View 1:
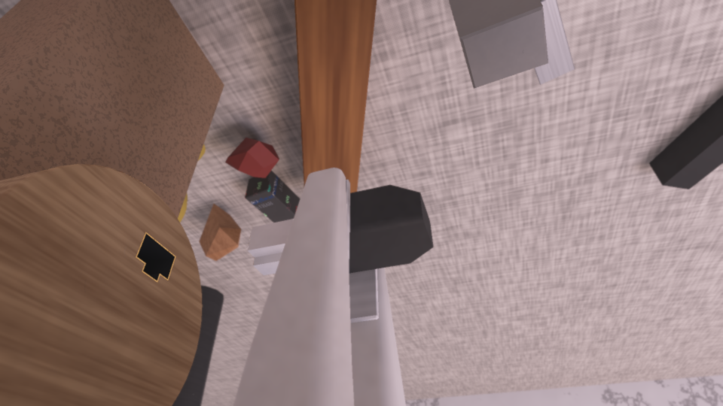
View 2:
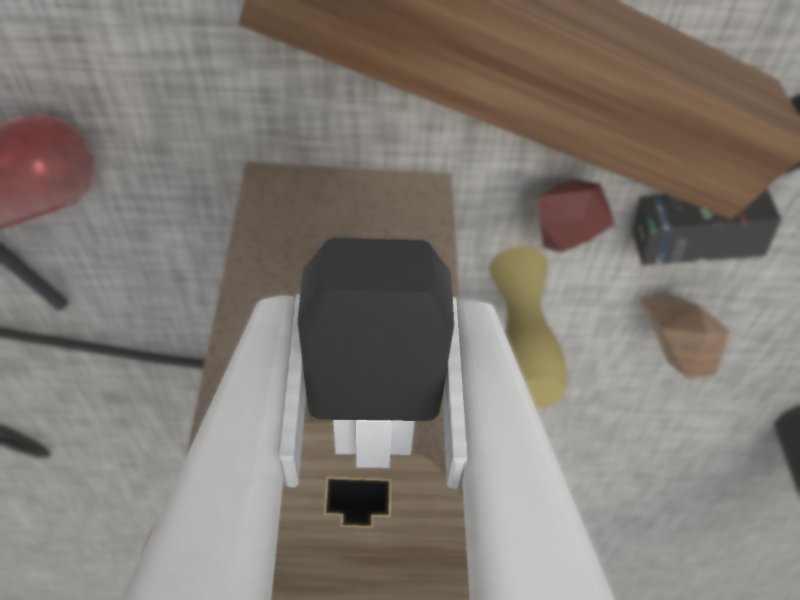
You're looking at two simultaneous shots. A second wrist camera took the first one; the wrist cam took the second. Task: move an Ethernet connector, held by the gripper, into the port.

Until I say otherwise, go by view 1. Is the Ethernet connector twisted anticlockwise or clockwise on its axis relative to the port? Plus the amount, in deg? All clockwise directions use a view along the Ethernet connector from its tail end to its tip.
0 degrees

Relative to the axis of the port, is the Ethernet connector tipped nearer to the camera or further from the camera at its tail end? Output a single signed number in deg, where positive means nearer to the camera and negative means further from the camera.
2

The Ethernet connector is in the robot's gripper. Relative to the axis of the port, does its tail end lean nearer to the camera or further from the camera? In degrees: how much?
nearer, 2 degrees

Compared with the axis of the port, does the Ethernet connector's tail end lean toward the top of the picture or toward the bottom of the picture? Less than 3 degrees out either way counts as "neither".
neither

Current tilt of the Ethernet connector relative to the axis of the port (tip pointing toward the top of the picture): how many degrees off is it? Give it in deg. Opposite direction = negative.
-1

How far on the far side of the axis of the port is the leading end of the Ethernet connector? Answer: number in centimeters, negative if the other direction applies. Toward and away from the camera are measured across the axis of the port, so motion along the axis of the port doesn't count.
0.0
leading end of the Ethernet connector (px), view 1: (260, 251)
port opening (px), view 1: (156, 256)
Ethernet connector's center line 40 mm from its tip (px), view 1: (420, 221)
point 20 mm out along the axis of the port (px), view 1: (224, 245)
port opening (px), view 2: (358, 496)
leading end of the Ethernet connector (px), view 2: (373, 435)
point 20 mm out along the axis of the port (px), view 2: (361, 449)
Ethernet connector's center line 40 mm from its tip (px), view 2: (377, 272)
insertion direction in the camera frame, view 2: [-0.07, 0.62, 0.78]
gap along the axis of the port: 3.0 cm
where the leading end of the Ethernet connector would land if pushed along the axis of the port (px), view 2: (366, 509)
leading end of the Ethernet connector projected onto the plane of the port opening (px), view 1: (158, 267)

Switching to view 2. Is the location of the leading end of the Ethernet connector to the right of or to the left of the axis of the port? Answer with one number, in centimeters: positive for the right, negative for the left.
0.2

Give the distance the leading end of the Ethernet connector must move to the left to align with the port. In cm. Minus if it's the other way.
0.2
